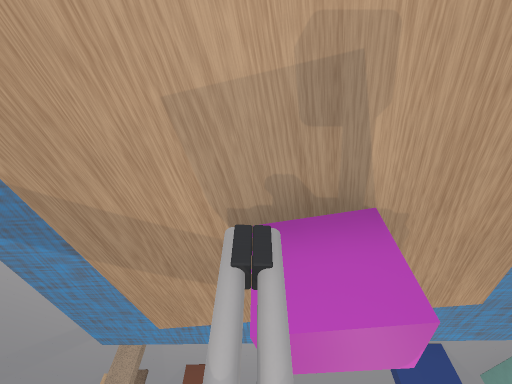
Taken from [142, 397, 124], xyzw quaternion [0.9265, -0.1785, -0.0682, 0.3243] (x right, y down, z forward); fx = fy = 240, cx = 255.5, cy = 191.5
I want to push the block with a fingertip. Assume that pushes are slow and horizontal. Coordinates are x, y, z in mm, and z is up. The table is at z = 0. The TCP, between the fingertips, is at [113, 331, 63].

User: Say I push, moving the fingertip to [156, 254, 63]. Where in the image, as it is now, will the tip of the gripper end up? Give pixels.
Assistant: [383, 307]

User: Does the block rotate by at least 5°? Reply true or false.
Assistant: true

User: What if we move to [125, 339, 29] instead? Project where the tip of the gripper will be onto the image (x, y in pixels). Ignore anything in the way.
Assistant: [271, 164]

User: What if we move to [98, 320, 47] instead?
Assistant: [232, 233]

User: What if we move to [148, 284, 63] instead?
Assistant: [360, 281]

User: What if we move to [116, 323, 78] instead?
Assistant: [267, 282]
